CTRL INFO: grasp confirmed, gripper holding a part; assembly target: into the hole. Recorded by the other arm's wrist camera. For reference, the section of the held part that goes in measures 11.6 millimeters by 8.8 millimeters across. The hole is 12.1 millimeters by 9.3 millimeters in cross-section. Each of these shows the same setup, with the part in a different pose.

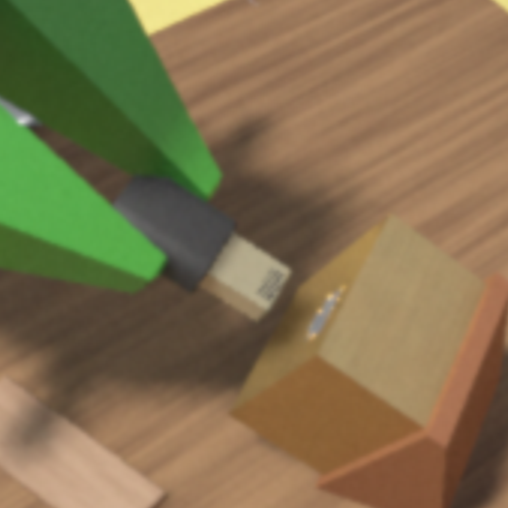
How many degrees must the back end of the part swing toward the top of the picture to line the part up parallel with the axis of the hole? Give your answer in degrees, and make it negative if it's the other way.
2
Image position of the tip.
(274, 296)
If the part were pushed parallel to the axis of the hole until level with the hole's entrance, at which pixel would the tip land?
(313, 322)

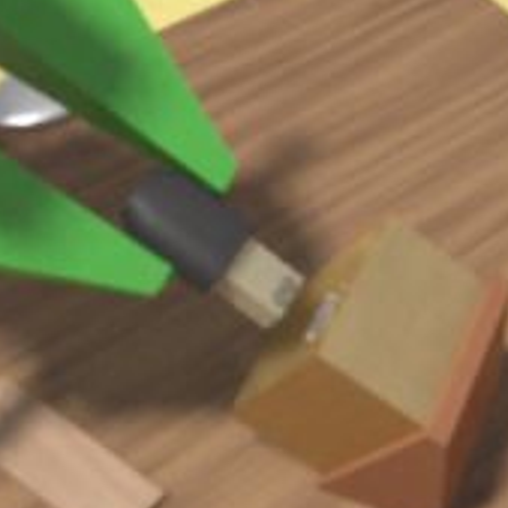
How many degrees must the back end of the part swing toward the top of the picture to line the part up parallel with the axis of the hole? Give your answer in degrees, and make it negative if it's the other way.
-3
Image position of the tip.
(285, 304)
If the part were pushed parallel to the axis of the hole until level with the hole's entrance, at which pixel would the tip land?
(318, 326)

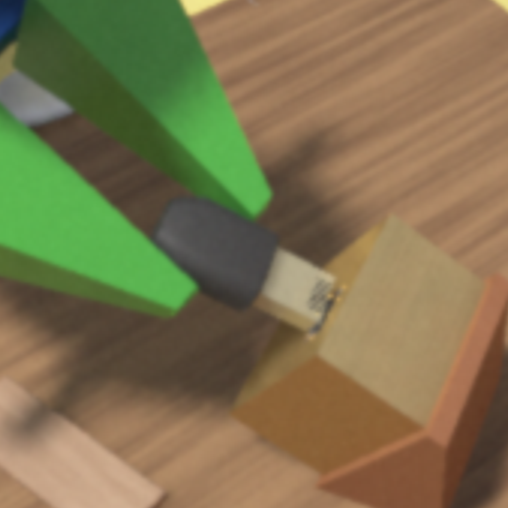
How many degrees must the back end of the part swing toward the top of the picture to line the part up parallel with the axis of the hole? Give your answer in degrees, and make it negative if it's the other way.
8
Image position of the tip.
(321, 304)
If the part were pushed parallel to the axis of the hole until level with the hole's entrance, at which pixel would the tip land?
(327, 308)

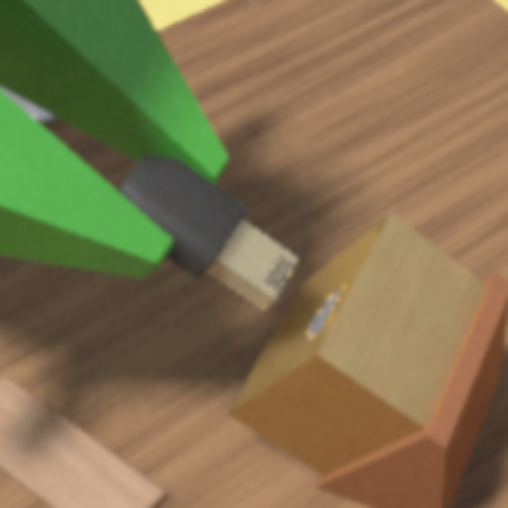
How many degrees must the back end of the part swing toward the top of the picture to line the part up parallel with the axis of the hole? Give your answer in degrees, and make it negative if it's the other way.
0
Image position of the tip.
(281, 284)
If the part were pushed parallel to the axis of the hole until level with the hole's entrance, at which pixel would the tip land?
(324, 314)

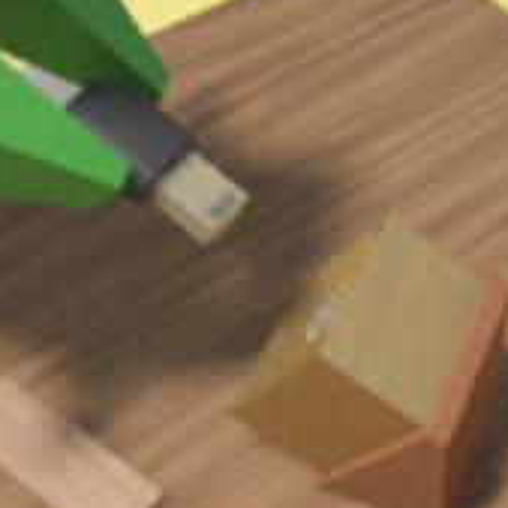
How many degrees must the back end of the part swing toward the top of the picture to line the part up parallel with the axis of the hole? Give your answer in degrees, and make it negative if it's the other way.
-4
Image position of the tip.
(227, 221)
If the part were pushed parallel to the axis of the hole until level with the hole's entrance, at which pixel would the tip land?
(340, 300)

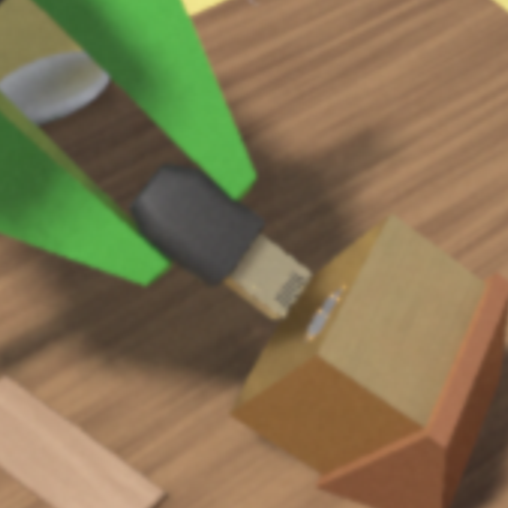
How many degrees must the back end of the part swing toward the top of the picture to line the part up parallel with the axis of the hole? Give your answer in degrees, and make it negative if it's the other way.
-3
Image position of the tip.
(292, 296)
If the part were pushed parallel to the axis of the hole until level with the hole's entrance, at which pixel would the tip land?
(320, 316)

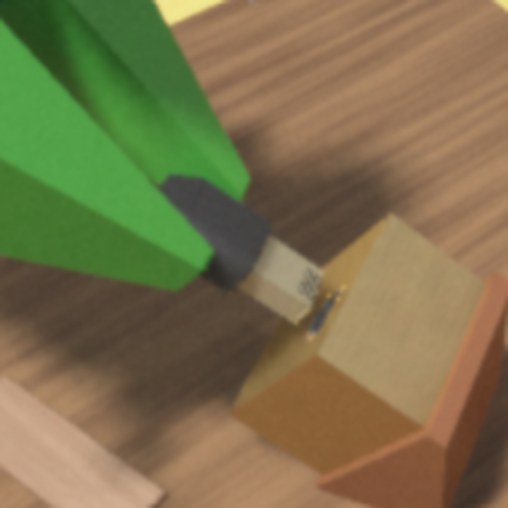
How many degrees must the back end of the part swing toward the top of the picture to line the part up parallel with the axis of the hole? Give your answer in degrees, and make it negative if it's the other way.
2
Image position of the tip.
(309, 297)
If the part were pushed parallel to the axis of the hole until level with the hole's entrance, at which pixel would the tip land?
(328, 310)
